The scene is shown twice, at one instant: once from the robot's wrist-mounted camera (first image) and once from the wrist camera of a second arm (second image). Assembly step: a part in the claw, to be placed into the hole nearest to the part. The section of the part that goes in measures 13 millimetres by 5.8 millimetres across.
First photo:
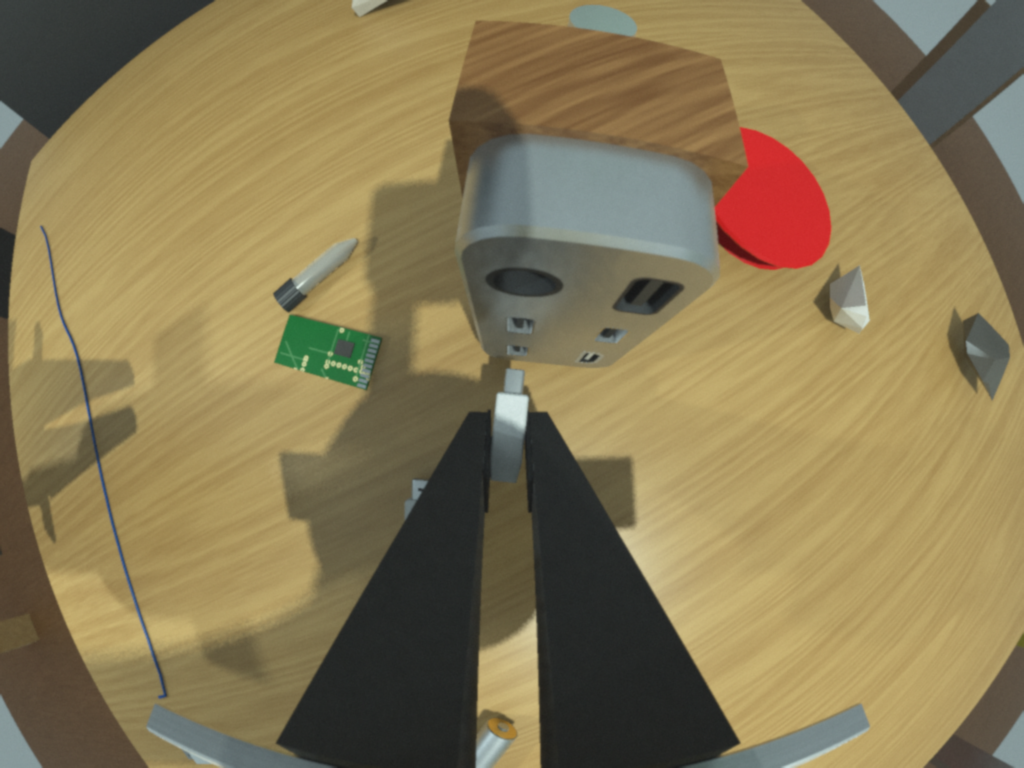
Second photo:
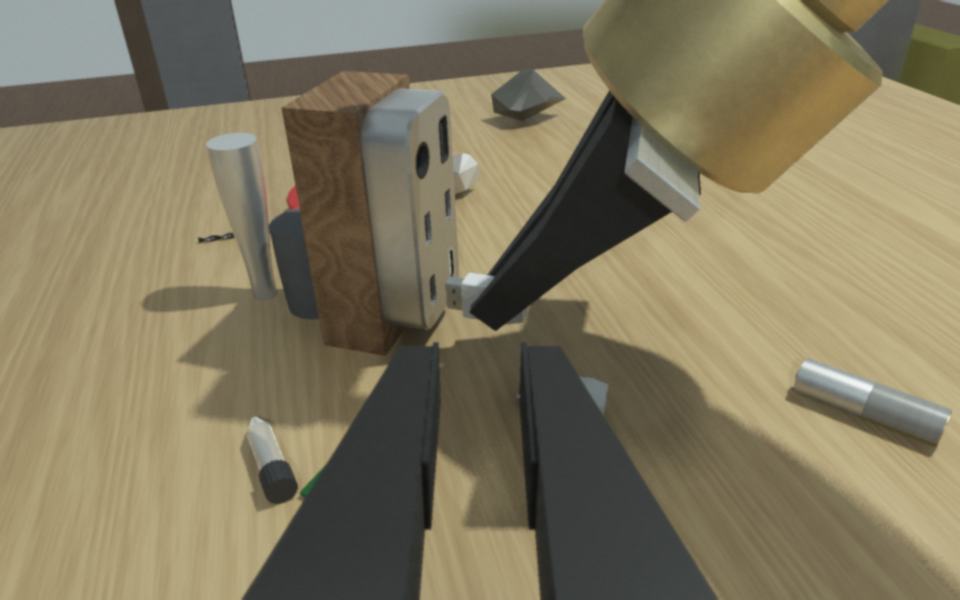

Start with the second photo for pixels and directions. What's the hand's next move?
It's lined up and straight, so guide it straight in.
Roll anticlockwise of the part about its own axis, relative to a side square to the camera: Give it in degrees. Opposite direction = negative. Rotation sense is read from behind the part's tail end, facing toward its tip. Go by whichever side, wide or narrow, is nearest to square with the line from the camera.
33.7
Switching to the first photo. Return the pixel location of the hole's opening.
(517, 350)
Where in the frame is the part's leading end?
(515, 372)
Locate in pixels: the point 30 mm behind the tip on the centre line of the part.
(504, 470)
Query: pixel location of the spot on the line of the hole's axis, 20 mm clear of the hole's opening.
(511, 415)
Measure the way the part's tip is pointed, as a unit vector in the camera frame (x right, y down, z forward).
[0.11, -0.99, 0.13]
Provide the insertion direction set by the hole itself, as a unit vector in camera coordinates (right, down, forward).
[0.10, -0.99, 0.13]
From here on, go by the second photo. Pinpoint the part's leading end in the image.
(448, 292)
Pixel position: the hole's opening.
(433, 289)
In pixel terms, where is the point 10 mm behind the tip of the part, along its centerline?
(471, 295)
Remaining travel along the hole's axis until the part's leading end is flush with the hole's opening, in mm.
6.8 mm
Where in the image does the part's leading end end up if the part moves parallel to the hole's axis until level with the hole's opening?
(433, 290)
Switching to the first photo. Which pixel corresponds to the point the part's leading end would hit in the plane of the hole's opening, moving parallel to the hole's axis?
(517, 350)
